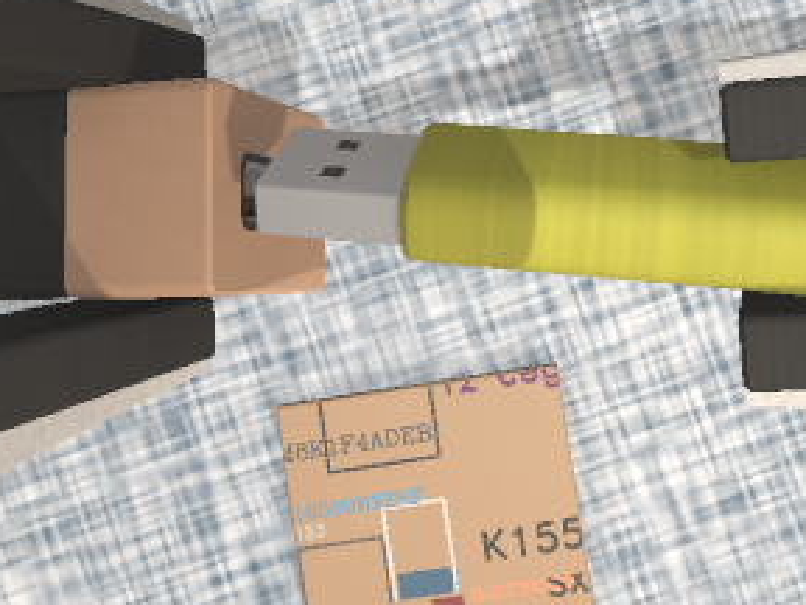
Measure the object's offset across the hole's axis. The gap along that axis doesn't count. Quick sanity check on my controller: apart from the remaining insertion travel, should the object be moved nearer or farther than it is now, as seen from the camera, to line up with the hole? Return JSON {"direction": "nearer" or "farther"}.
{"direction": "farther"}
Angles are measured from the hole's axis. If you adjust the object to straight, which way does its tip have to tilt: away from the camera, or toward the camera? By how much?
Away from the camera, 7 degrees
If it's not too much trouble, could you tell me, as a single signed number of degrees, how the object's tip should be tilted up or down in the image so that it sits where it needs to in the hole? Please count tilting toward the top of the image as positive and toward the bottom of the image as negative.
-7°
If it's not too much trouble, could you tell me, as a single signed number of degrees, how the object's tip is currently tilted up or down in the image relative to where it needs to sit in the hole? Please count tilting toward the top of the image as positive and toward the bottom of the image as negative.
+7°
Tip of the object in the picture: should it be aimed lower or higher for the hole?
lower
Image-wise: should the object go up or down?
Down
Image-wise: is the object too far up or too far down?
Too far up
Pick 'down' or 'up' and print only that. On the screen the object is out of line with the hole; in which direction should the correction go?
down
